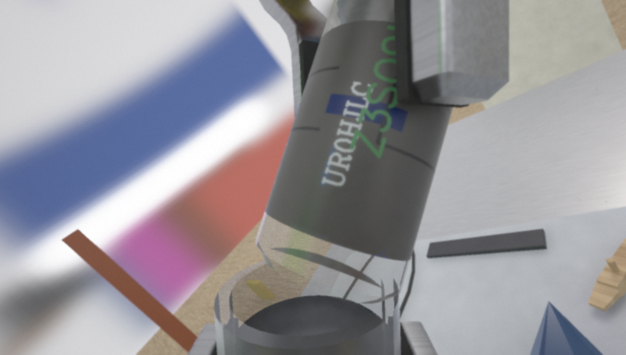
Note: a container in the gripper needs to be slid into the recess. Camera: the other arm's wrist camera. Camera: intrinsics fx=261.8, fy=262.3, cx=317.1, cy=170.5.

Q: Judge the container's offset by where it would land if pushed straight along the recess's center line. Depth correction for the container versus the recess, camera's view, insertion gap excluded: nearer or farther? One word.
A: farther
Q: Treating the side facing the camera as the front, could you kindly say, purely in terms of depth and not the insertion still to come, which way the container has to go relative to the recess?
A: Toward the back
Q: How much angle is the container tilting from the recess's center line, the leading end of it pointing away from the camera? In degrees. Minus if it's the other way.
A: -7.4
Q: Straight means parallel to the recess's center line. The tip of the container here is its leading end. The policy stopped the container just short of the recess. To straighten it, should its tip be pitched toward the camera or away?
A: Its tip should be pitched away from the camera.
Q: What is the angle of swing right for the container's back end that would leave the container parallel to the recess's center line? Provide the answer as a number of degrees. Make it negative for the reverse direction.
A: -20.4
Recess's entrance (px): [307, 284]
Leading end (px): [323, 270]
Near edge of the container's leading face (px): [331, 297]
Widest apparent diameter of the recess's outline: 156 px
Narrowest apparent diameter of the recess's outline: 79 px
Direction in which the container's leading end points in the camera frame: [-0.30, 0.95, -0.07]
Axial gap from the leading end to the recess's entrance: 4 mm
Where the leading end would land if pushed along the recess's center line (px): [324, 293]
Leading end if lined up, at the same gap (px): [306, 262]
